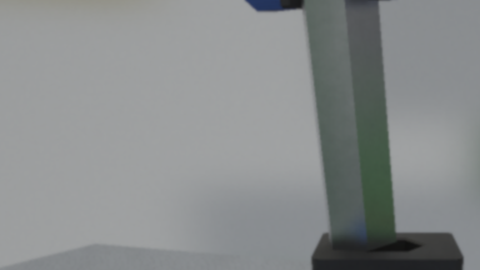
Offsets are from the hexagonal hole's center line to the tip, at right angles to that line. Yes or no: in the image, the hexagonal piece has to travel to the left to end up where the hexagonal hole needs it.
No

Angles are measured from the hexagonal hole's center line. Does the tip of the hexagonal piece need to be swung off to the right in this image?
No.

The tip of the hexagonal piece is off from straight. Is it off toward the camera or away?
away

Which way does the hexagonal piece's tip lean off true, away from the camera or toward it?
Away
